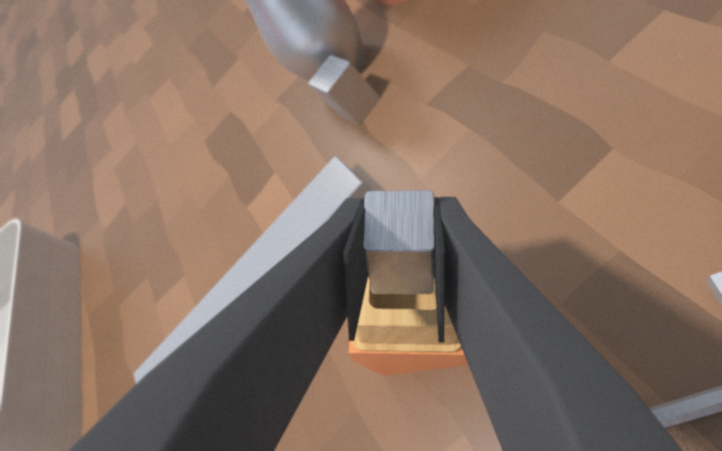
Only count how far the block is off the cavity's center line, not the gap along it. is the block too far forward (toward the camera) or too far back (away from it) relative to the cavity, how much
too far back, 1 mm

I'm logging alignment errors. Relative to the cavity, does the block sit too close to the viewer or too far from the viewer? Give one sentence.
It sits too far from the viewer.

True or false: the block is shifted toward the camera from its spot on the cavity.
False
